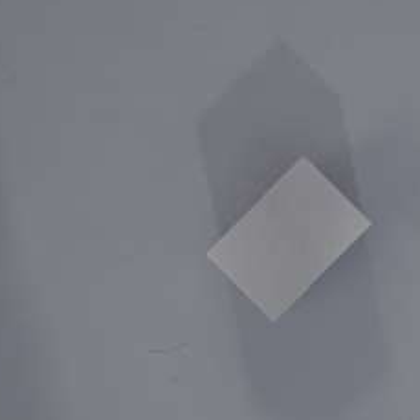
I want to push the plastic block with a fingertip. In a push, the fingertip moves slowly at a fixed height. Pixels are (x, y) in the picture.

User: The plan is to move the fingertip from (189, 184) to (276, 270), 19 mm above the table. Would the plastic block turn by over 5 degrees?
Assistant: Yes
